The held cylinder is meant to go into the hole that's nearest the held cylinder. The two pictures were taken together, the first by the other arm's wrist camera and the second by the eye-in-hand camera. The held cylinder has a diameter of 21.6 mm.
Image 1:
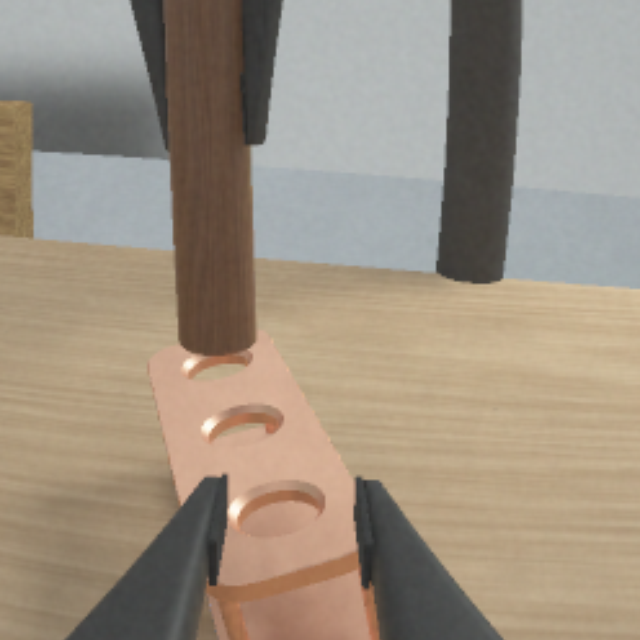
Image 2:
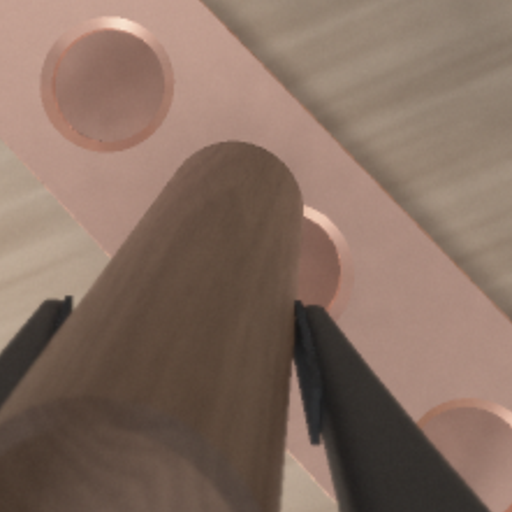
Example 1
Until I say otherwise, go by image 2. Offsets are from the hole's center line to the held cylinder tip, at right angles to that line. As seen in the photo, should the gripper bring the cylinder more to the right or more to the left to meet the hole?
It should bring it more to the right.
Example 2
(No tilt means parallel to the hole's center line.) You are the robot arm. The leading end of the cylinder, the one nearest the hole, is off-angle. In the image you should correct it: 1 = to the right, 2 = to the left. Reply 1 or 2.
2
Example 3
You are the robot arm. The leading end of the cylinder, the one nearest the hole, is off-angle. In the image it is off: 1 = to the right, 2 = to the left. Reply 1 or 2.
1
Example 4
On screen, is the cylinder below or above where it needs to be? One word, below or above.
above
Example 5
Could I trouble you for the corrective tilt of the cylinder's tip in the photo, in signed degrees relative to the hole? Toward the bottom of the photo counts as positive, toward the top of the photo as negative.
+9.3°
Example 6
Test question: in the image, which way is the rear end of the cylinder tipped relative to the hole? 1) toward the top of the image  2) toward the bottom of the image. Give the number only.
2
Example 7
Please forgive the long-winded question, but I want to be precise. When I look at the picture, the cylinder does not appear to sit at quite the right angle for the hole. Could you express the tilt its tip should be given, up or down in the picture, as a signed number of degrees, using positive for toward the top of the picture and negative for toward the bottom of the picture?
-9.3°
